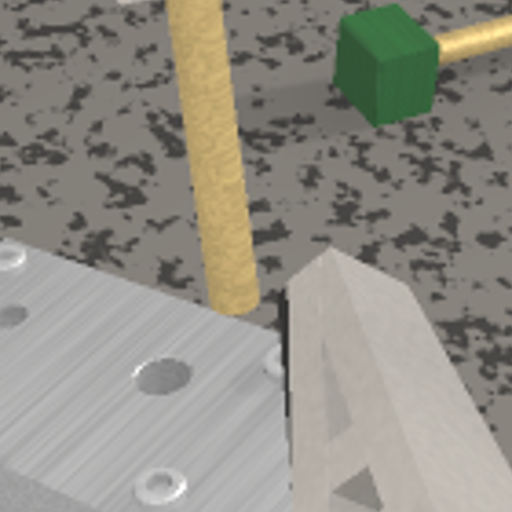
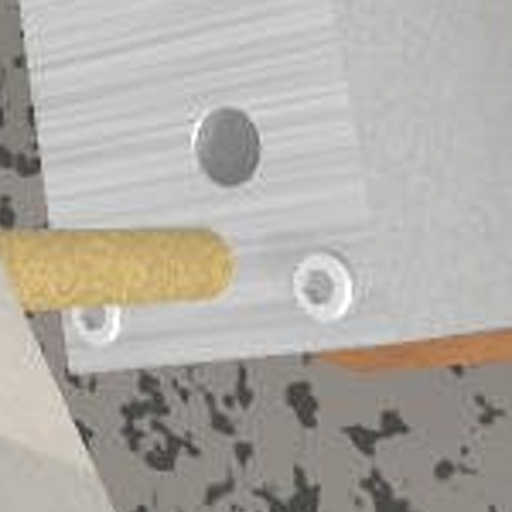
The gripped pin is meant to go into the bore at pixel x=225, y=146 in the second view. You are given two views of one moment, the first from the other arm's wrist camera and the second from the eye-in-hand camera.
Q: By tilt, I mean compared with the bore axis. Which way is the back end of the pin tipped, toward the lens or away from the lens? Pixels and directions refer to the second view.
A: Toward the lens
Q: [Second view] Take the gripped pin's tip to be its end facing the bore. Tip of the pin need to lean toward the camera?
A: Yes
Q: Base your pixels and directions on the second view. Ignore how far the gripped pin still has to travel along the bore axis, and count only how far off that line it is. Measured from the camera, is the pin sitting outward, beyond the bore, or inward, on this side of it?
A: Inward
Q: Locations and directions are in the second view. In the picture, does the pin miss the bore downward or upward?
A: It misses downward in the picture.
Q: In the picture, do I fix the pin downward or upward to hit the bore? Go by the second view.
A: Fix it upward in the picture.
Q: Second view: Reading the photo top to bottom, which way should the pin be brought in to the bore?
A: Toward the top
